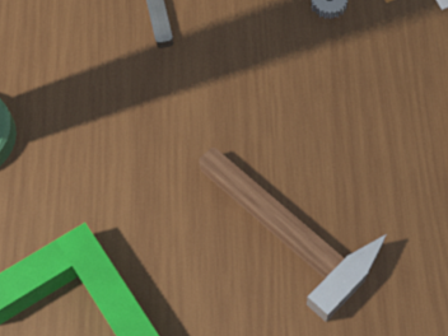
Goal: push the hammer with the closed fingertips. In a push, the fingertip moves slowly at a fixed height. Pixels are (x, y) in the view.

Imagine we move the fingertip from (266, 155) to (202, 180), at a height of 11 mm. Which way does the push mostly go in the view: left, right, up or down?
left

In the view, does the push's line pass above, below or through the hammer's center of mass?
Above it

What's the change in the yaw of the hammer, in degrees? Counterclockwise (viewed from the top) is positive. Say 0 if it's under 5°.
15
